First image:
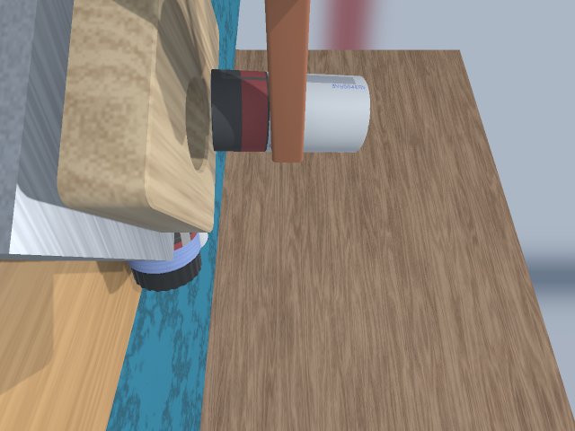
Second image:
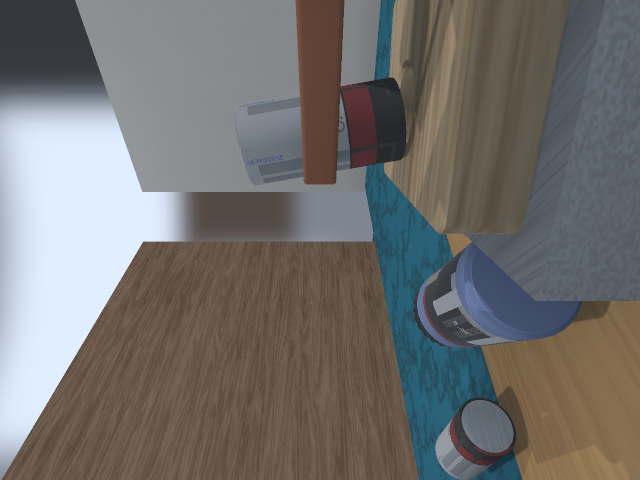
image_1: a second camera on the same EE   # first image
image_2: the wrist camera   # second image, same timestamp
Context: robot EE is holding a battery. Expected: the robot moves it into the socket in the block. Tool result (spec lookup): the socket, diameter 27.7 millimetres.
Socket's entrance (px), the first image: (198, 126)
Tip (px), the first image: (212, 111)
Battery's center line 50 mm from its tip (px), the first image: (356, 115)
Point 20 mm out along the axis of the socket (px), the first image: (261, 126)
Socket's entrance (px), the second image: (402, 108)
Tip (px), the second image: (396, 119)
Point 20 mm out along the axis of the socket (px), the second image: (344, 108)
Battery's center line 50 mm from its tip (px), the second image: (245, 146)
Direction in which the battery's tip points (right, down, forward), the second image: [0.99, -0.17, -0.02]
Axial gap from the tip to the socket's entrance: 3.3 mm
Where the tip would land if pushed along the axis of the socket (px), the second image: (406, 119)
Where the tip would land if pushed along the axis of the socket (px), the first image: (202, 111)

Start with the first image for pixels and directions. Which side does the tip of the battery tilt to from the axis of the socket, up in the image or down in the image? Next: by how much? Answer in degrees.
Up, 1°

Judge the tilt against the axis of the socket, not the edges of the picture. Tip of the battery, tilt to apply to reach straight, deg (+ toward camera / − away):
-10°

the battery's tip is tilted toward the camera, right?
yes

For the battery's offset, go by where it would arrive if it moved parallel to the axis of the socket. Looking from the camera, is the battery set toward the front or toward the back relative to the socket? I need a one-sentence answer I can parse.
It is set toward the back.

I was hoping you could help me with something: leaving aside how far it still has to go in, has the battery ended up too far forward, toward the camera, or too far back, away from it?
back

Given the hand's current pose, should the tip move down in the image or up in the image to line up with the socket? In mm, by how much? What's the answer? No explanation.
Down, 4.8 mm

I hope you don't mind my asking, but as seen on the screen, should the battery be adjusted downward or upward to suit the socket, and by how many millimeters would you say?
Downward, 4.8 mm
